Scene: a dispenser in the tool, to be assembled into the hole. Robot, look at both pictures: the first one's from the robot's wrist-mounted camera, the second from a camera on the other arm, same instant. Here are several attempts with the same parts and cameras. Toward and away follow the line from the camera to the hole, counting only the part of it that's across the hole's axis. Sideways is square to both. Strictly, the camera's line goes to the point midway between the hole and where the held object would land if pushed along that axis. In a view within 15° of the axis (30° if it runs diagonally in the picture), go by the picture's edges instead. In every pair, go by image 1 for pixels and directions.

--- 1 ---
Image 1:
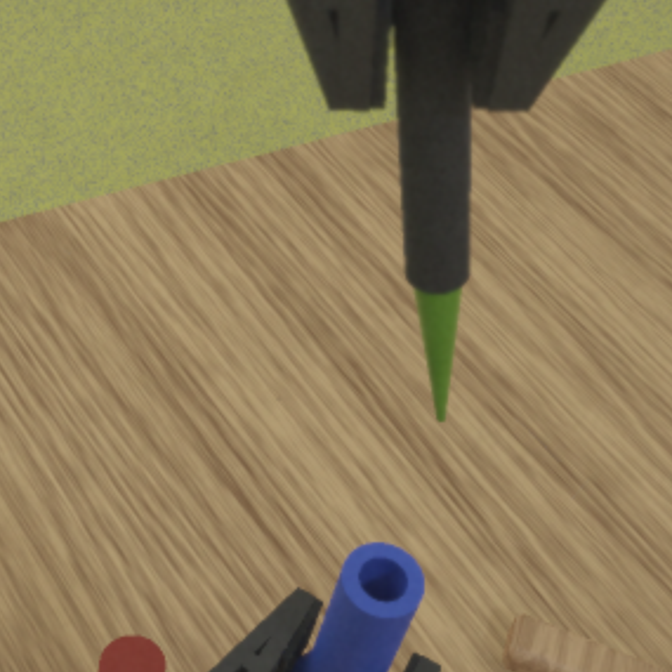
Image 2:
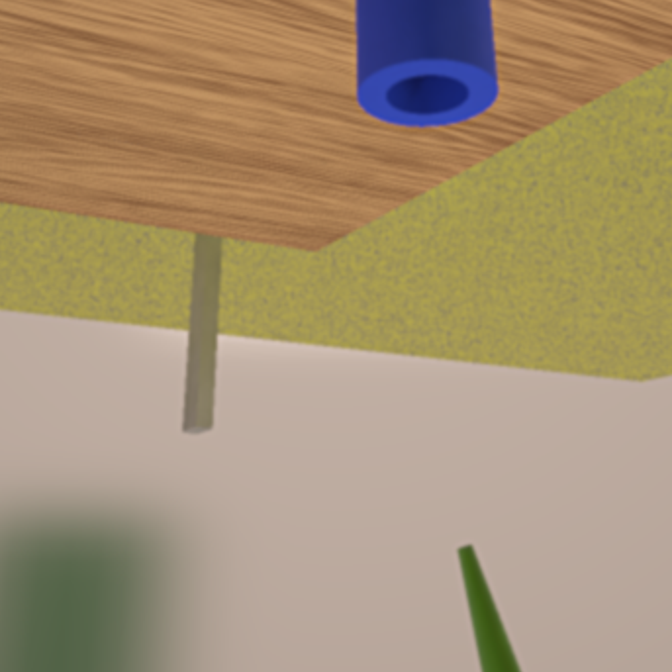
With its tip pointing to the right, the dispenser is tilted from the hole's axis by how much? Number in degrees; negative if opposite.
14
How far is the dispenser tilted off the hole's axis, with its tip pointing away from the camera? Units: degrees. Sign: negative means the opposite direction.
6
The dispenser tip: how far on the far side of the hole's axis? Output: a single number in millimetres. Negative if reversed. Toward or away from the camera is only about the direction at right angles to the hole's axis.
1

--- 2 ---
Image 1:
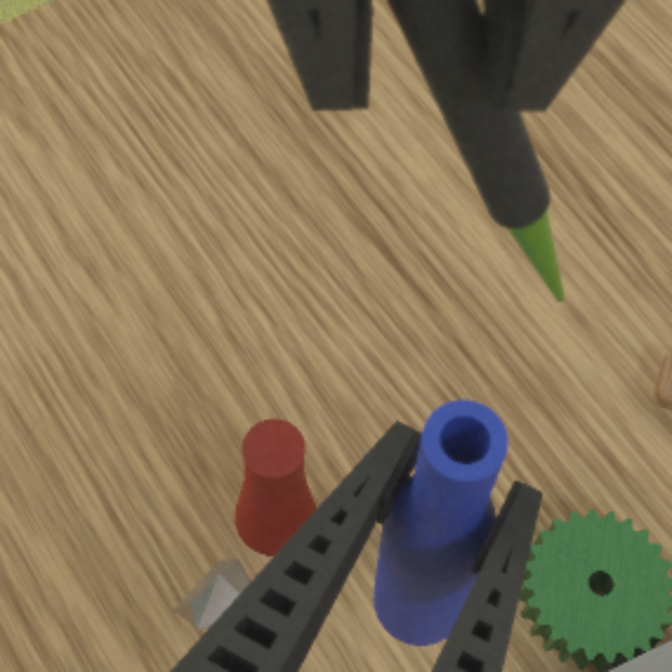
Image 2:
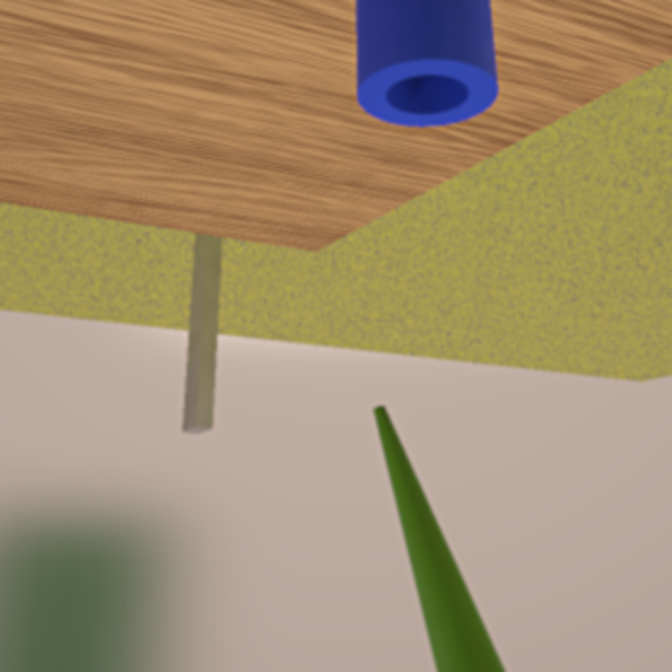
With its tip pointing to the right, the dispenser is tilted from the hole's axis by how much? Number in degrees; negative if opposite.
18
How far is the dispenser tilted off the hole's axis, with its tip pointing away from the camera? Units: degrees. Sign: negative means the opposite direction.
7
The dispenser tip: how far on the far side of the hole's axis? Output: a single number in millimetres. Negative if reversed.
17
